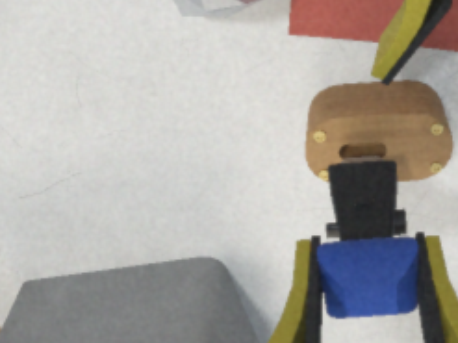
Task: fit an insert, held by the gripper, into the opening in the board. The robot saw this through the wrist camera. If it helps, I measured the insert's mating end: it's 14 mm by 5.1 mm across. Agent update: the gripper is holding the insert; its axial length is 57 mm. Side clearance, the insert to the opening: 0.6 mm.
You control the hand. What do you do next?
It's lined up and straight, so slide it straight in.

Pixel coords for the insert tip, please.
[362, 163]

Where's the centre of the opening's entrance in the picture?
[362, 151]

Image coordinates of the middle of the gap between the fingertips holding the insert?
[368, 254]

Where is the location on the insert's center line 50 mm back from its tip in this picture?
[369, 280]

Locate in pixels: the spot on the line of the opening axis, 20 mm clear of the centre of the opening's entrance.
[365, 189]

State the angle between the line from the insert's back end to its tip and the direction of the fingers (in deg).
3.8°

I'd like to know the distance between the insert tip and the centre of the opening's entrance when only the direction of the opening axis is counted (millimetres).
7 mm

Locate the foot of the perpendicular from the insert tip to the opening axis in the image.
[363, 163]

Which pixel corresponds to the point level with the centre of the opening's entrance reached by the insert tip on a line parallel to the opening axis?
[361, 152]

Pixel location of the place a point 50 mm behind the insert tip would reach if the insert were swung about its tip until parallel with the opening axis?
[369, 280]
